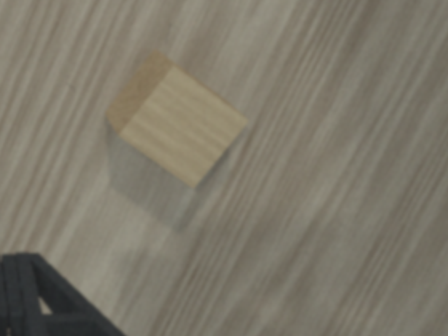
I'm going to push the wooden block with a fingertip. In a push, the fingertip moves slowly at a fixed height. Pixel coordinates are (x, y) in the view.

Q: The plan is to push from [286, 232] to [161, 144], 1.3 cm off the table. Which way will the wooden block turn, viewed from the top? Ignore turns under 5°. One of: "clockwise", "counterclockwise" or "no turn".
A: clockwise

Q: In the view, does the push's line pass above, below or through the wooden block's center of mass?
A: Below it

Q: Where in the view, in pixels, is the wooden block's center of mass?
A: [173, 116]

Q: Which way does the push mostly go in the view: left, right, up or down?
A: left
